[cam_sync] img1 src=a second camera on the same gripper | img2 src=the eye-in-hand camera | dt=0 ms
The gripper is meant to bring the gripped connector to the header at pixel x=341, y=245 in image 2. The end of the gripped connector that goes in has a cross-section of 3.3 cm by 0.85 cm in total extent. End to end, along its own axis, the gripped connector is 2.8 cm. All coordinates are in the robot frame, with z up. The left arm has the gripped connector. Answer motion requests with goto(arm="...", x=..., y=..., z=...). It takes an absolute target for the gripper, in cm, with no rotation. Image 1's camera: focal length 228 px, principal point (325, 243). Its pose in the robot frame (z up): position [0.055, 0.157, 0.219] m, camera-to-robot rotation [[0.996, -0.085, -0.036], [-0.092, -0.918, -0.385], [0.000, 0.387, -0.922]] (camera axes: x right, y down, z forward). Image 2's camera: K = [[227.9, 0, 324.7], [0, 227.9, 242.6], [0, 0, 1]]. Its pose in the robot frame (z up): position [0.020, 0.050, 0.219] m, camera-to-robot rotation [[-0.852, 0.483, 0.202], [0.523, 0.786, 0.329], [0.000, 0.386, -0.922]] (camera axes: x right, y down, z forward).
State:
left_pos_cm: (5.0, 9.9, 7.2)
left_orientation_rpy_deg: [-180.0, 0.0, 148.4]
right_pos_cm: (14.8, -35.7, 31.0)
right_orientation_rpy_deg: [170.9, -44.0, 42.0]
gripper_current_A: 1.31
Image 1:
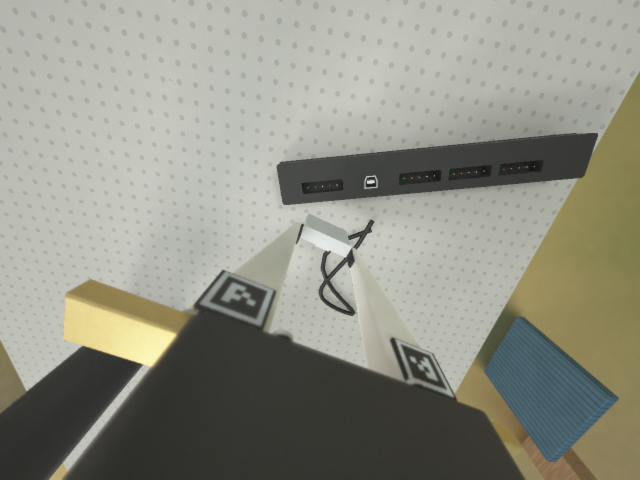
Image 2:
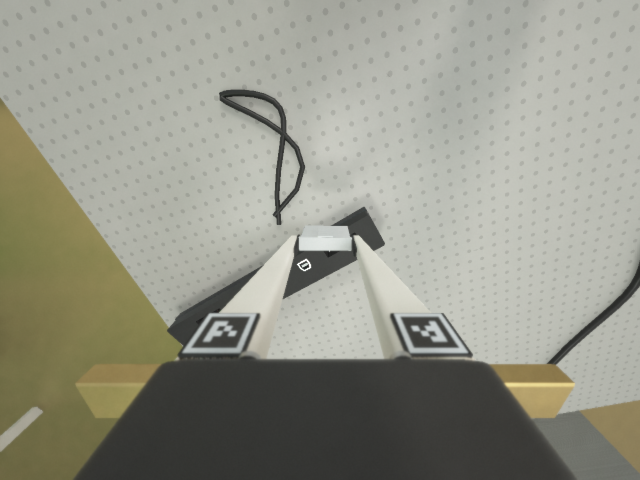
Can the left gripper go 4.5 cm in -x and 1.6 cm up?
goto(arm="left", x=0.5, y=9.9, z=8.8)
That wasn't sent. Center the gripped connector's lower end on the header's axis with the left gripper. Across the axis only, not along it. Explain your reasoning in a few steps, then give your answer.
Now at (5.0, 9.9, 7.2)
Move by (0.0, 2.6, 0.0)
x: 5.0 + 0.0 = 5.0
y: 9.9 + 2.6 = 12.5
z: 7.2 + 0.0 = 7.2
=> goto(arm="left", x=5.0, y=12.5, z=7.2)
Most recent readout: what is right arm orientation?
[170.9, -44.0, 42.0]
